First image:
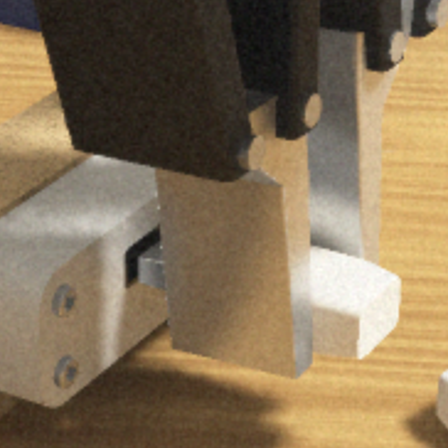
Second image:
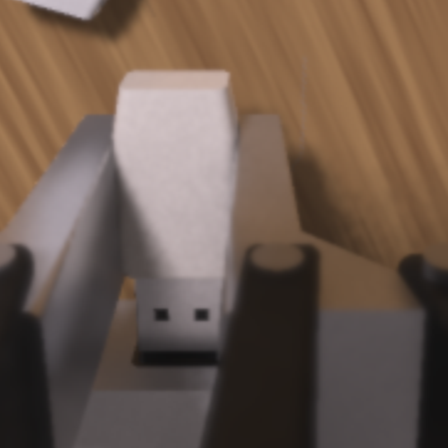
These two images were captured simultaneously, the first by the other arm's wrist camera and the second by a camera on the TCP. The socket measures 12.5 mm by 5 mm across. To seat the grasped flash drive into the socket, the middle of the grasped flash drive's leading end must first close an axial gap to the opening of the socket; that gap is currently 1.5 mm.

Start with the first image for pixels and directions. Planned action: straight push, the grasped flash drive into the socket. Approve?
Yes. It's lined up and straight, so slide it straight in.
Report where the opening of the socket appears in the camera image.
(149, 251)
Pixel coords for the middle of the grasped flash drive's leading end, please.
(159, 252)
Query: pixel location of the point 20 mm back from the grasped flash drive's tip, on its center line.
(276, 287)
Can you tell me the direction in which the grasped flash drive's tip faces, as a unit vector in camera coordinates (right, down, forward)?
[-0.90, -0.25, 0.36]
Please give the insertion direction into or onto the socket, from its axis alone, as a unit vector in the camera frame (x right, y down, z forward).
[-0.90, -0.24, 0.36]
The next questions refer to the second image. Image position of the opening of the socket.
(186, 352)
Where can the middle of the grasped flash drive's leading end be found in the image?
(184, 343)
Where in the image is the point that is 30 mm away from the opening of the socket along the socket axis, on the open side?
(180, 143)
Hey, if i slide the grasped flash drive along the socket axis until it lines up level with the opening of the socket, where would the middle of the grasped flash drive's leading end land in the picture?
(185, 353)
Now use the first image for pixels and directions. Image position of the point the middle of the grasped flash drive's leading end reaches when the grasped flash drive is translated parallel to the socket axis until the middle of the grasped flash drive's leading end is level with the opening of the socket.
(150, 250)
